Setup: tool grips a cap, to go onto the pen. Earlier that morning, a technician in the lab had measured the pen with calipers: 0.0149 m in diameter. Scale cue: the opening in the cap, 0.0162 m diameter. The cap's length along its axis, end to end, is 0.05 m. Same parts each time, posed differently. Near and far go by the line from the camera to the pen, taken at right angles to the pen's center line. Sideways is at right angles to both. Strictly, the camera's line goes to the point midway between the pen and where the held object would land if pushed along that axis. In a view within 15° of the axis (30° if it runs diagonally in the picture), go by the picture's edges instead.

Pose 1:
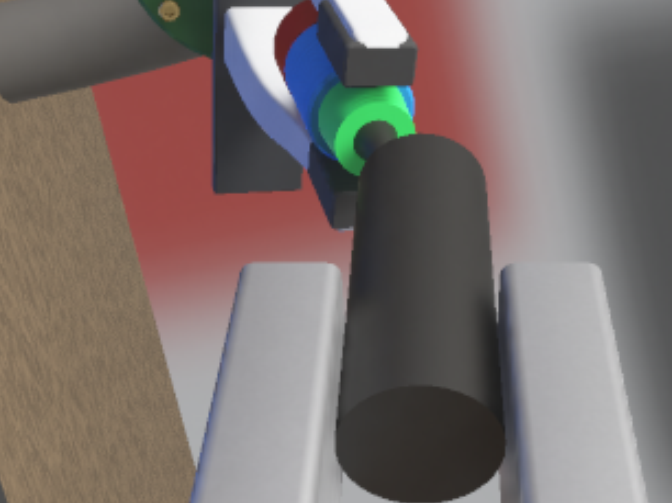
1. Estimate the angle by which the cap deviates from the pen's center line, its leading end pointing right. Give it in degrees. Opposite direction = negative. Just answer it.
+16.1
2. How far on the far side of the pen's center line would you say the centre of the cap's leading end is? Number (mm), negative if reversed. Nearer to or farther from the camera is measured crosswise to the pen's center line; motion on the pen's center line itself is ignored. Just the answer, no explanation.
-5.2
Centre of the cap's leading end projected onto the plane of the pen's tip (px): (386, 125)
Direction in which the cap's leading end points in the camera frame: [0.00, -0.63, 0.77]

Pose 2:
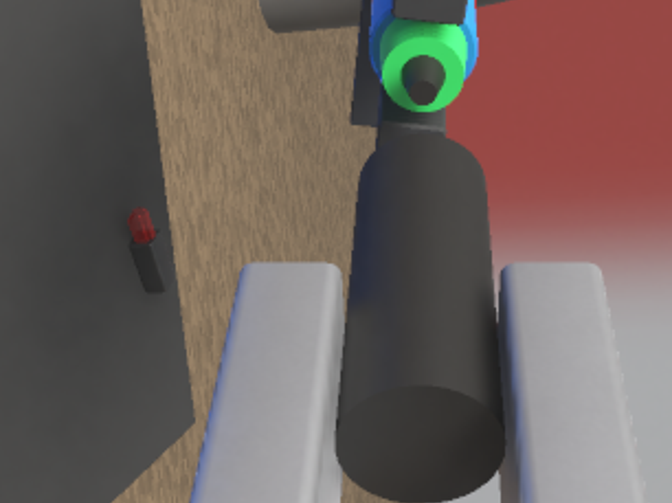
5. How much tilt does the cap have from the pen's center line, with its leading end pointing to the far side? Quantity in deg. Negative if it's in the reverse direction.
0.0
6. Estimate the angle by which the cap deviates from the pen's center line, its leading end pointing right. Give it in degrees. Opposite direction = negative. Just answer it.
0.0
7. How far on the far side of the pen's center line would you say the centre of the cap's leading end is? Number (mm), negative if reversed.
0.0
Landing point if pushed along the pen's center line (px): (423, 93)
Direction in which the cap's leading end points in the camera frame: [0.00, -0.63, 0.77]
